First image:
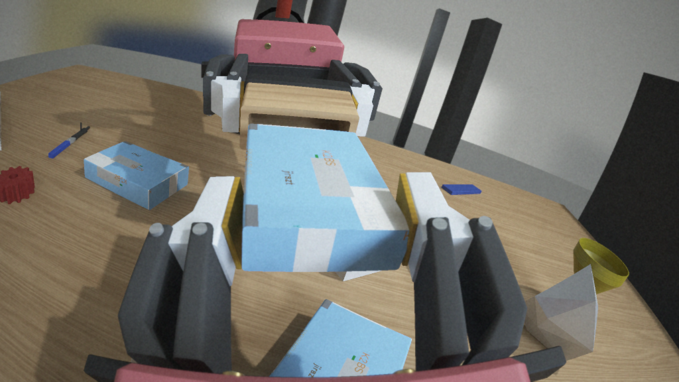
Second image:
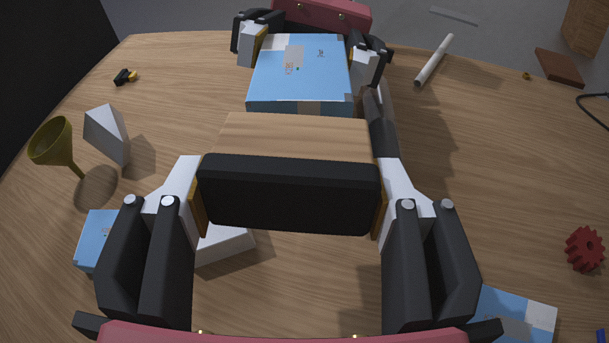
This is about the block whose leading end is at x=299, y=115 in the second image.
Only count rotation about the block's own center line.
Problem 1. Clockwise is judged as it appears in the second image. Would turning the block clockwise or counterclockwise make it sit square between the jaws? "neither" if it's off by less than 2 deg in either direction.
Clockwise

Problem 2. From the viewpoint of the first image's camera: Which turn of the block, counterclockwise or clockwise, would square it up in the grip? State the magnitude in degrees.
Counterclockwise, 11 deg

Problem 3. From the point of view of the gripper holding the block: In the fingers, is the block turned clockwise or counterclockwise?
Clockwise
